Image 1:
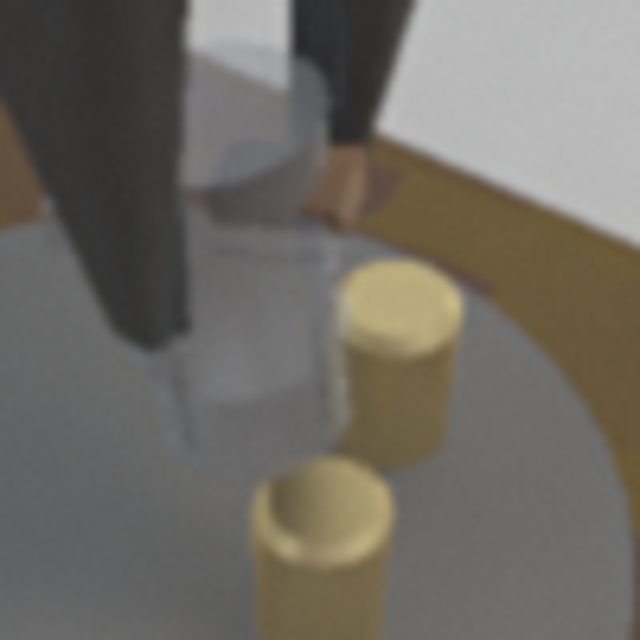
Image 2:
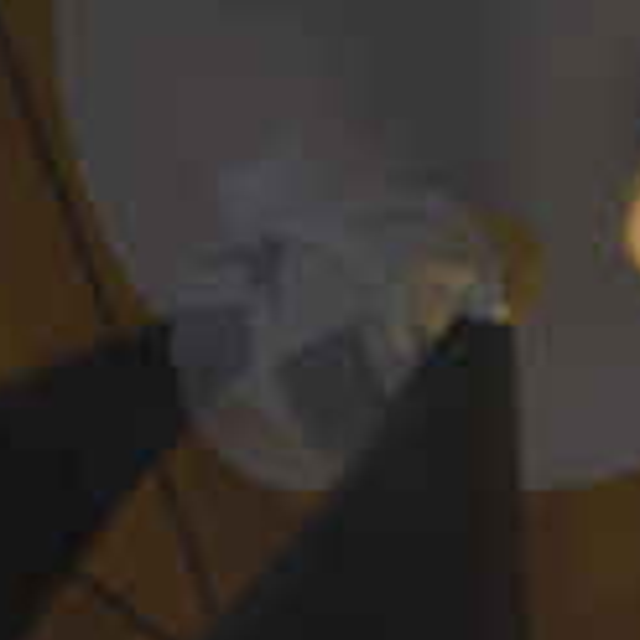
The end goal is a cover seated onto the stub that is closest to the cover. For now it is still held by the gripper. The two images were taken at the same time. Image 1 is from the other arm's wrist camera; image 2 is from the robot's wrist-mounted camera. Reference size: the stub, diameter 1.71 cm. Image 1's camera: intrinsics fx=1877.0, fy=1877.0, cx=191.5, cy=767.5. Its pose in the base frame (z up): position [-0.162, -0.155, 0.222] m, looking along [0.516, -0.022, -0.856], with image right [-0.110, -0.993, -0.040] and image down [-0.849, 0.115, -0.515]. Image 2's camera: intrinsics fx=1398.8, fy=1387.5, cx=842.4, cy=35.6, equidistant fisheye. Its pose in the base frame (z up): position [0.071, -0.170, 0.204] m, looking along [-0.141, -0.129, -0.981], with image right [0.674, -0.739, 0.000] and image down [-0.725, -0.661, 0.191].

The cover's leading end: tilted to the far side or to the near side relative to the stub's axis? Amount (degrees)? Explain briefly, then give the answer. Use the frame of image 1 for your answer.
If it were straight, the cover would be seen about 41° from end-on
It's seen about 48° from end-on
Its tail end leans 48 - 41 = 7° to the far side, so its leading end points to the near side
=> Near side, 7 degrees
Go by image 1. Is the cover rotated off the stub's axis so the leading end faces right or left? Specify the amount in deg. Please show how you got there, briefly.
Leading end at [256, 421]
30 mm back along its center line: [223, 215]
If it were straight, that would be at [253, 234]
The difference has a component of 30.8 px left
At about 9.22 px/mm, that's 30.8 / 9.22 = 3.3 mm
Its tail end leans asin(3.3 / 30) = 6° that way, so its leading end points right
=> Right, 6 degrees
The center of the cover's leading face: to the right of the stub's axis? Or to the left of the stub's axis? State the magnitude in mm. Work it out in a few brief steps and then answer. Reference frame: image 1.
Leading end at [256, 421], stub at [323, 501]
Gap along the axis ≈ 7.6 mm
Pushed straight on, it lands at [257, 462]
Its miss has a component of 65.8 px left
Scale that way ≈ 8.07 px/mm
Offset = 65.8 / 8.07 = 8.2 mm
=> Left, 8.2 mm
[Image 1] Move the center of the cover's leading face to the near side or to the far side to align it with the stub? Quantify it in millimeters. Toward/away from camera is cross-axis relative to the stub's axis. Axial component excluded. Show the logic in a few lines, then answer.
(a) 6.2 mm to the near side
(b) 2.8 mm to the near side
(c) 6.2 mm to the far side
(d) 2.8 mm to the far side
Image 1: leading end at [256, 421], stub at [323, 501]
Image 2: leading end at [415, 276], stub at [441, 329]
Let g be the gap along the axis, d the offset away from image 1's camera, and s the offset to the right in image 1
s ≈ -8.1 mm
In image 1 it looks 9.4 mm out along the axis: 0.63 g + 0.78 d + 0.02 s = 9.4
In image 2 it looks -3.5 mm out along the axis: 0.47 g - 0.85 d + 0.22 s = -3.5
Solving: g = 7.5 mm, d = 6.2 mm
=> a
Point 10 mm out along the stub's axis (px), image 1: [324, 447]
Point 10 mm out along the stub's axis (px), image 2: [420, 359]
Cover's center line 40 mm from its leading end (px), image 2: [300, 359]
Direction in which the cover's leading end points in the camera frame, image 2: [-0.01, -0.04, 1.00]
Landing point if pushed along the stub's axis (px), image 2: [431, 256]
